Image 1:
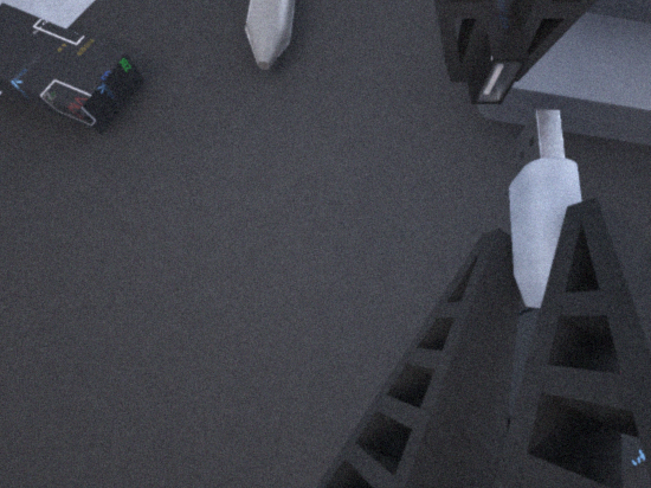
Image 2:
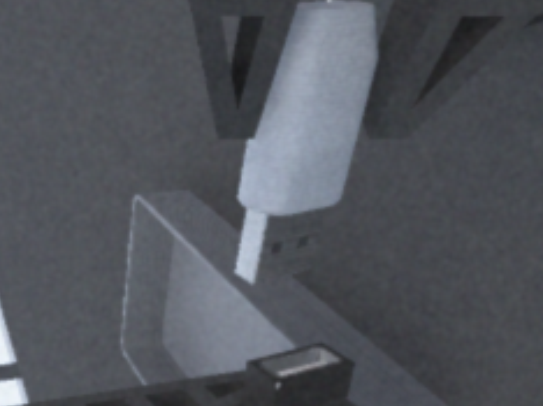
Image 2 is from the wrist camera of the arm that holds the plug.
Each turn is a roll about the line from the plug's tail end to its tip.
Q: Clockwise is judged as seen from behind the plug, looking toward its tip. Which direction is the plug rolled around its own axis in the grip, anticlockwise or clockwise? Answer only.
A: anticlockwise
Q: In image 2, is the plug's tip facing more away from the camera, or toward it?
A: away
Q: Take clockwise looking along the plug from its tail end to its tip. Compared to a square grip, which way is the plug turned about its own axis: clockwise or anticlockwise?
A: anticlockwise
